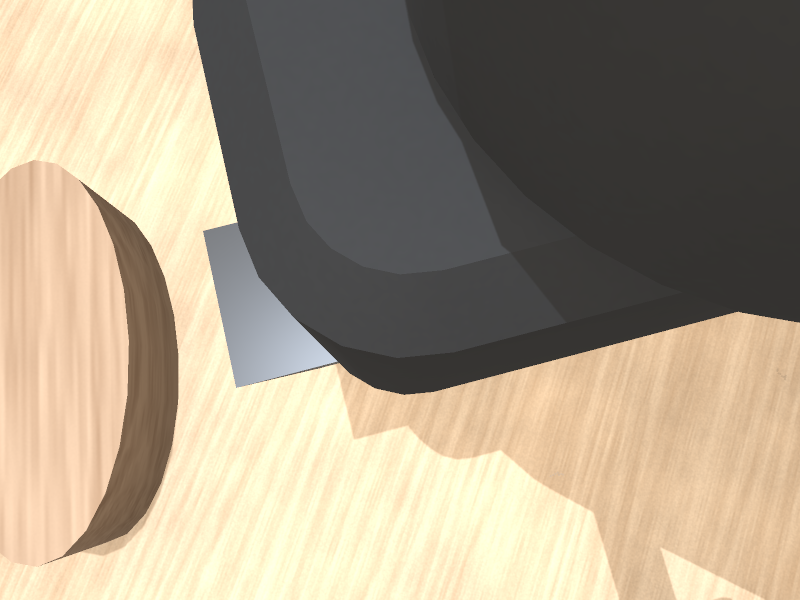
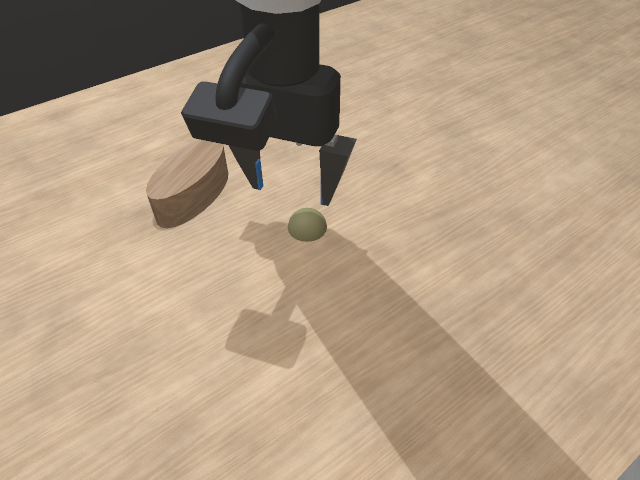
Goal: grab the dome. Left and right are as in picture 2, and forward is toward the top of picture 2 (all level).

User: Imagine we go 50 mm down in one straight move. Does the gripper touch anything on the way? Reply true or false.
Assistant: false
